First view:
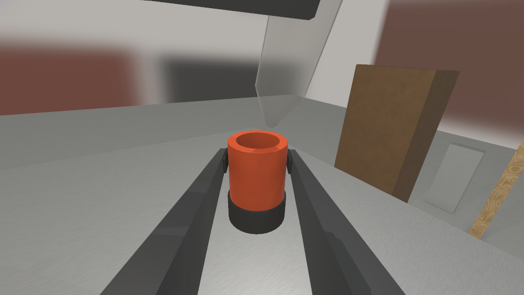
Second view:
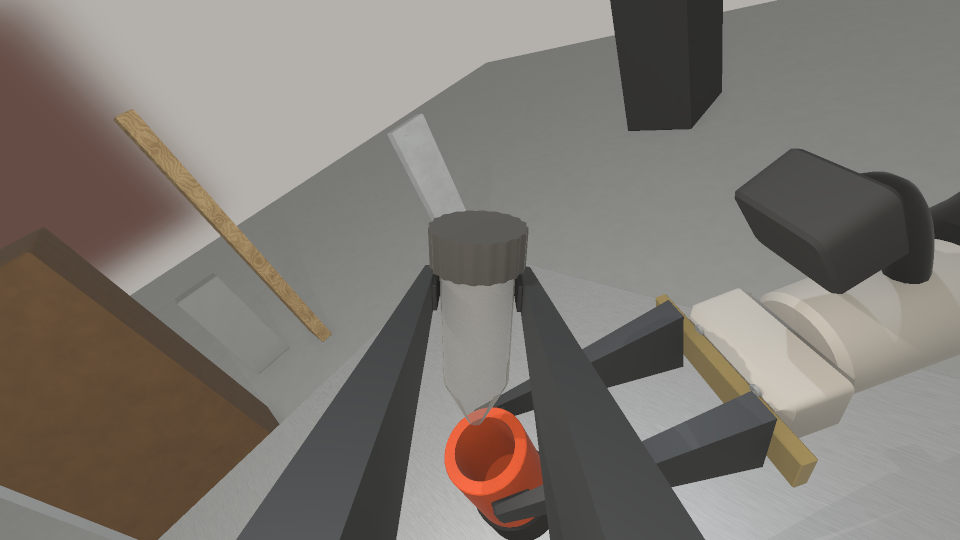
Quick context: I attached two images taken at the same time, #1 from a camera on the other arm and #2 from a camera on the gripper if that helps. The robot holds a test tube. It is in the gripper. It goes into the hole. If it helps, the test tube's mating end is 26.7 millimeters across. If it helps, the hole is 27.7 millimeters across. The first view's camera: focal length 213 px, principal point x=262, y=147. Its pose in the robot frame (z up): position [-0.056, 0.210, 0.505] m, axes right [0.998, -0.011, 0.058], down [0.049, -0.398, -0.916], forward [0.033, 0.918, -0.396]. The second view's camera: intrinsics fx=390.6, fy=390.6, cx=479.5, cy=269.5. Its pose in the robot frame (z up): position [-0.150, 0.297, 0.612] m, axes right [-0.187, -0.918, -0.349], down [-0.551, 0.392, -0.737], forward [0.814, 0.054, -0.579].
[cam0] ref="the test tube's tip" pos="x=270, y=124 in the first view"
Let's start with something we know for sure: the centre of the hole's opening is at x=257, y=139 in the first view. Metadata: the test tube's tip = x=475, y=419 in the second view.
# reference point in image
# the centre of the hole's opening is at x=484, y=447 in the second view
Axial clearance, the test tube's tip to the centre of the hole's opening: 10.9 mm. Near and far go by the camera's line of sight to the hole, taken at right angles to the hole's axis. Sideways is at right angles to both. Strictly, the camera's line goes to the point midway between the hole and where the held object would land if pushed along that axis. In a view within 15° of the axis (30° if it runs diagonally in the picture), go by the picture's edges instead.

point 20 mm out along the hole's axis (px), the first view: x=258, y=108
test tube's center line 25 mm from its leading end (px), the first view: x=280, y=88
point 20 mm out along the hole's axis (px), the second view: x=467, y=425
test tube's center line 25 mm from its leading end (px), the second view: x=475, y=374
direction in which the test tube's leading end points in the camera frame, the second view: [-0.02, 0.90, 0.44]
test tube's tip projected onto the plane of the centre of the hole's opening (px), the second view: x=483, y=431
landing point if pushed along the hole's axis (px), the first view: x=269, y=140
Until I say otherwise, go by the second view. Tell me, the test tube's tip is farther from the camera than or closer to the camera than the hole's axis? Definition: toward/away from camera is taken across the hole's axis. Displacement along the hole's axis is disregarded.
farther
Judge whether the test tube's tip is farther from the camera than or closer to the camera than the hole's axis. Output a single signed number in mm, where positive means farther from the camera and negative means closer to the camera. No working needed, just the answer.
6.3
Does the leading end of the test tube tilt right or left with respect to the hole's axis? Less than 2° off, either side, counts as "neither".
left
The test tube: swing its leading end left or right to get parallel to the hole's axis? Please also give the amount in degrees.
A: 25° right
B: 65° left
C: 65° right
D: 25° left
A
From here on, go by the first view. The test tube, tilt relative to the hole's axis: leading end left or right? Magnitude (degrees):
10° left
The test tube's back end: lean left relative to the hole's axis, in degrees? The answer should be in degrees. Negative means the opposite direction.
-10
